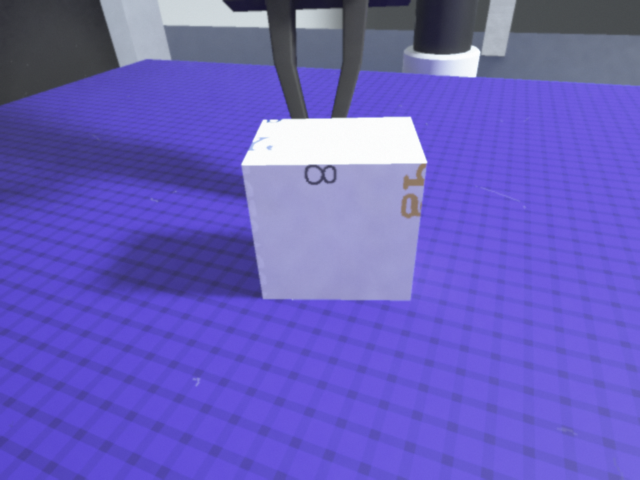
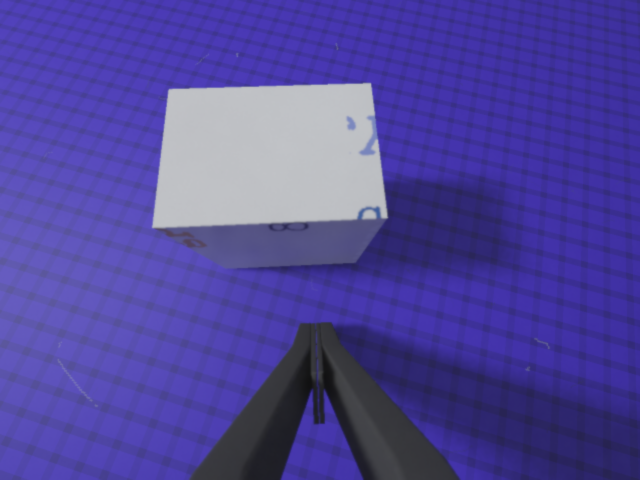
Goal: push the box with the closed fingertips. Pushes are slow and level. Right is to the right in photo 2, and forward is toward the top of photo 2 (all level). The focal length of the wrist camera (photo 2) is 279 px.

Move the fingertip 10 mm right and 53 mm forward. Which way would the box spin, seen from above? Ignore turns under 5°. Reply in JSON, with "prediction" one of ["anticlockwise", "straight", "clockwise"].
{"prediction": "anticlockwise"}
